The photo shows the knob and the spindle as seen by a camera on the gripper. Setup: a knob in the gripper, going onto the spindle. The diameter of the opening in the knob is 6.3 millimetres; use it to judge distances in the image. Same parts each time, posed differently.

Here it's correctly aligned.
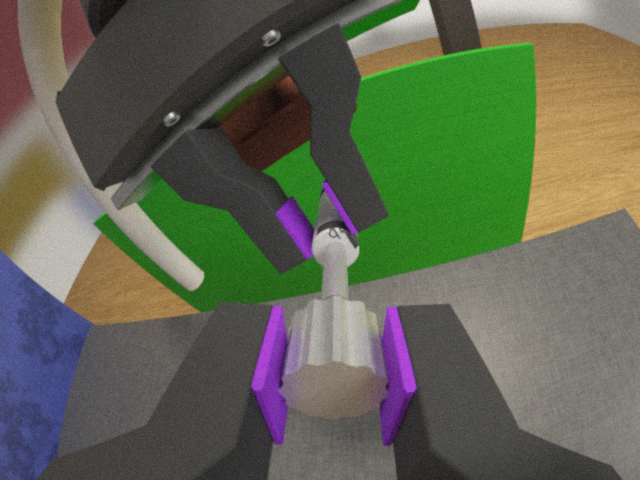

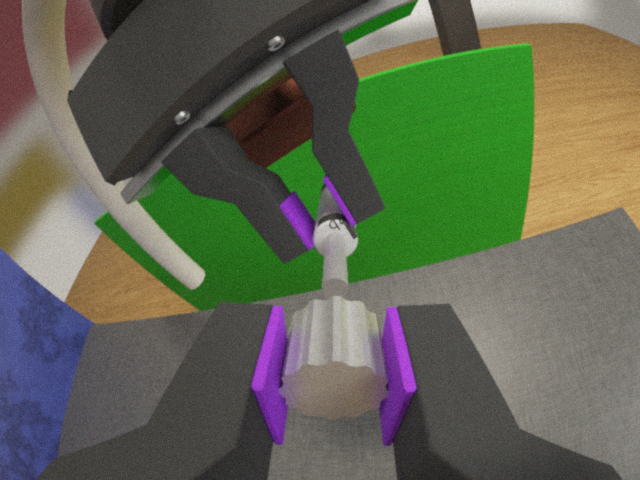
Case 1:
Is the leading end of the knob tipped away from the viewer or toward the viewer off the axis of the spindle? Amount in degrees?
0°
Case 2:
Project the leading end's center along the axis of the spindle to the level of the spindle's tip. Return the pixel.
(335, 289)
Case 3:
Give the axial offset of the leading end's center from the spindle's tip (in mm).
13.7 mm

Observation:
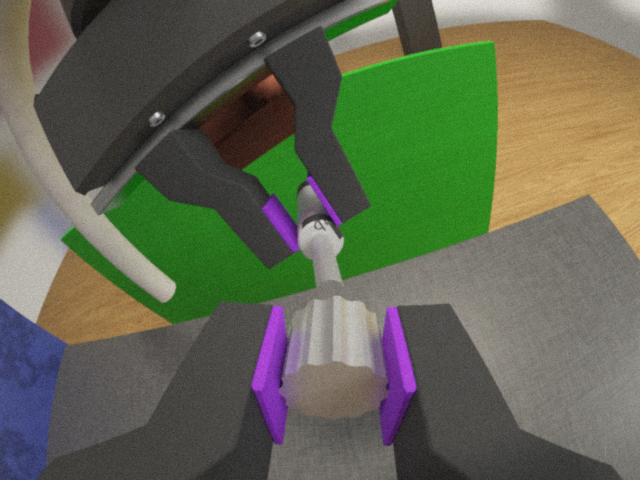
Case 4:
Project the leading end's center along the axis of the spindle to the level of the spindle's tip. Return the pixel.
(328, 295)
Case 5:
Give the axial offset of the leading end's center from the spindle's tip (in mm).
11.6 mm
